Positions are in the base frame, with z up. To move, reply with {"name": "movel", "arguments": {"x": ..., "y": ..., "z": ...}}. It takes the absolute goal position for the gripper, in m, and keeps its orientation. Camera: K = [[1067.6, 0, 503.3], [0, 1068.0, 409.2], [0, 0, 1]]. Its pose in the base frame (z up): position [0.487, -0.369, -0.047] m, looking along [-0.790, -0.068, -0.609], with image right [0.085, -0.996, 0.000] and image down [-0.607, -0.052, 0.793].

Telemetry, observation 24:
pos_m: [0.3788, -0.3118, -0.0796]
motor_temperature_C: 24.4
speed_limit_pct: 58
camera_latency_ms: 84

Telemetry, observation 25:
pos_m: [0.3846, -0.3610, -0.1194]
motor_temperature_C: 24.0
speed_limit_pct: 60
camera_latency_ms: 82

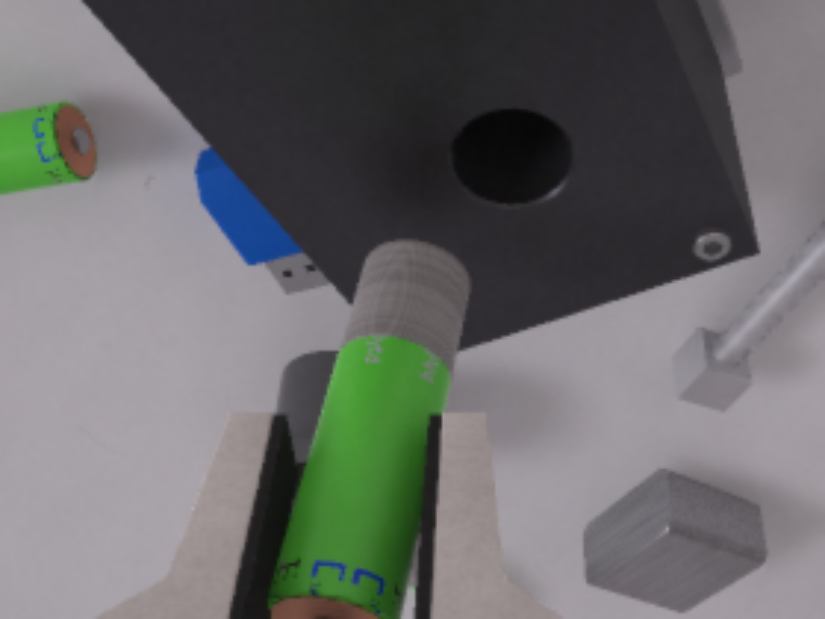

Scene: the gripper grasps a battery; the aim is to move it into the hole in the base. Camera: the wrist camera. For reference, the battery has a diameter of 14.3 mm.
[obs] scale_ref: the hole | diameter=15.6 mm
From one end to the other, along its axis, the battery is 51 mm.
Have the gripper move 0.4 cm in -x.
{"name": "movel", "arguments": {"x": 0.3806, "y": -0.3610, "z": -0.1194}}

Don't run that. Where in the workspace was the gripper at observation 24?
[0.3788, -0.3118, -0.0796]
